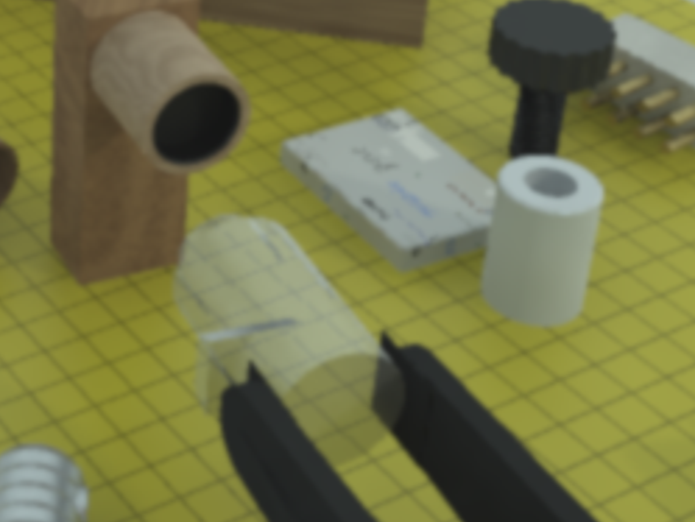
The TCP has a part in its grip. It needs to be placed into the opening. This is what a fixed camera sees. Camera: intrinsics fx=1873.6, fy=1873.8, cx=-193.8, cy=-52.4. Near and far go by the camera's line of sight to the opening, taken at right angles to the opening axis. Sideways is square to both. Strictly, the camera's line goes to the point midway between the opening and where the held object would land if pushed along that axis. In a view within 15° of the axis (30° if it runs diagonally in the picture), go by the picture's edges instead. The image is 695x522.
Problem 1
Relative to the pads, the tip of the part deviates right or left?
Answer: Right

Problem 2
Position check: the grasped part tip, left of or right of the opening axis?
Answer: Left

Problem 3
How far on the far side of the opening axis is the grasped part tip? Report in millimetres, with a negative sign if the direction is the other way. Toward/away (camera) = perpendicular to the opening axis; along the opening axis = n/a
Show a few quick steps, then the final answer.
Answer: Tip at [219, 251], opening at [196, 124]
Gap along the axis ≈ 21.7 mm
Pushed straight in, it lands at [172, 192]
Its miss has a component of 38.2 px away from the camera
Scale that way ≈ 3.52 px/mm
Offset = 38.2 / 3.52 = 10.9 mm
Answer: 10.9

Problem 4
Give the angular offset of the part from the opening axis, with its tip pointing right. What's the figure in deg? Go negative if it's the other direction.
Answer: 1

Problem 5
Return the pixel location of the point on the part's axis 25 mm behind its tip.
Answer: [275, 327]

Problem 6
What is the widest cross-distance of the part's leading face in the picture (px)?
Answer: 88

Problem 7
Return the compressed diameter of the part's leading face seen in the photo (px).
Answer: 64

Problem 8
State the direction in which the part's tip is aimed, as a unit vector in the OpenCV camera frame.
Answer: [-0.24, -0.44, 0.87]

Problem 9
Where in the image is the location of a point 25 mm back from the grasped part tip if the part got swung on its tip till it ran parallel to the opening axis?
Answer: [278, 327]
